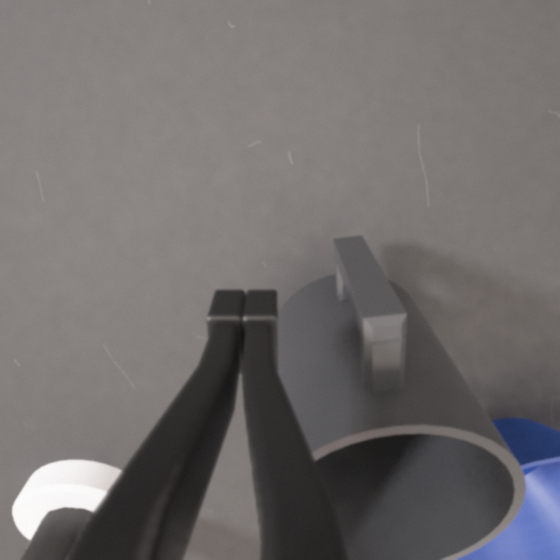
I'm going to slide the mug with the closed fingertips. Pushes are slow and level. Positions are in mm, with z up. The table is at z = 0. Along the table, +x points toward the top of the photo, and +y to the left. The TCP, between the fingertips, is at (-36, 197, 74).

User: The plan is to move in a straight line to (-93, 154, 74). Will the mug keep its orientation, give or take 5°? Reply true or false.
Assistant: true

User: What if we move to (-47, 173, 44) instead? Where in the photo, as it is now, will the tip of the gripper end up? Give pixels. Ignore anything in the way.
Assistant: (317, 295)

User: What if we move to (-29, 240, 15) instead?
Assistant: (154, 223)
